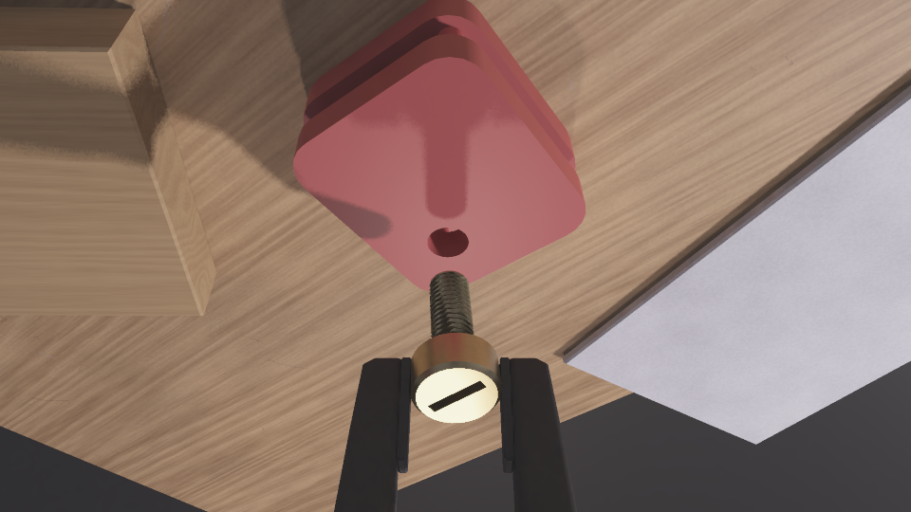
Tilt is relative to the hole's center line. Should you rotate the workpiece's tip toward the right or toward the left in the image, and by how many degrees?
Toward the right, 2°
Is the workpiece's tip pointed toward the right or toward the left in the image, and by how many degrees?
Toward the left, 2°
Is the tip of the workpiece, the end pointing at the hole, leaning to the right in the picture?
No
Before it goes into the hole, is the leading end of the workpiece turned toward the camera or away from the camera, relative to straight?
away
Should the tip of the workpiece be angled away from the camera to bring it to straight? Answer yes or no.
no
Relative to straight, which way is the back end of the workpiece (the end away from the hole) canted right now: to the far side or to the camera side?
Camera side
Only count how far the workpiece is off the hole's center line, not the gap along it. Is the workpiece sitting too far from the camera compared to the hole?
Yes
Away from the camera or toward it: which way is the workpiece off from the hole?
away
